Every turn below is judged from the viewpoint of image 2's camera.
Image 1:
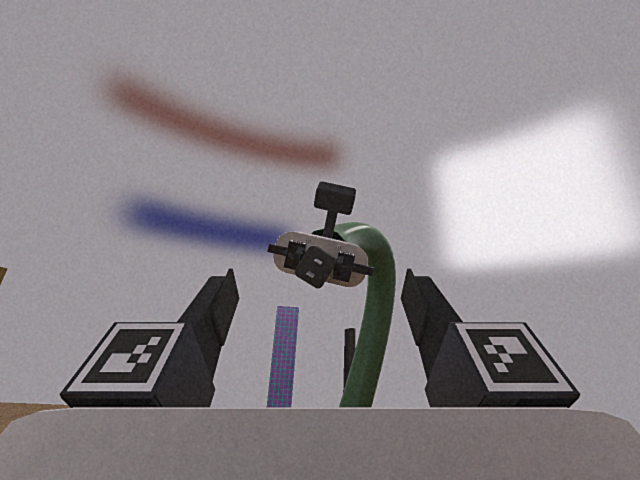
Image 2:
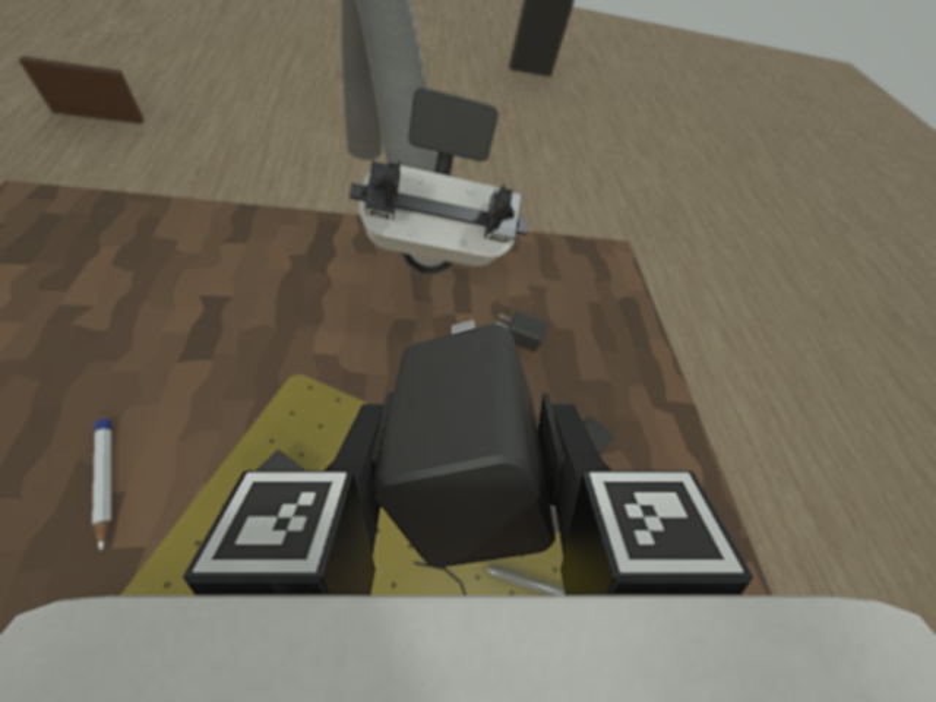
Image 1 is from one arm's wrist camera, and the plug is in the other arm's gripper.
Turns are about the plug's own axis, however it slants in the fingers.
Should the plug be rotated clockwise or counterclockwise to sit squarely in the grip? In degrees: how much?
Clockwise, 18°

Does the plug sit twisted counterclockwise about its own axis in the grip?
Yes

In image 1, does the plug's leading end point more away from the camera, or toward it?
Toward
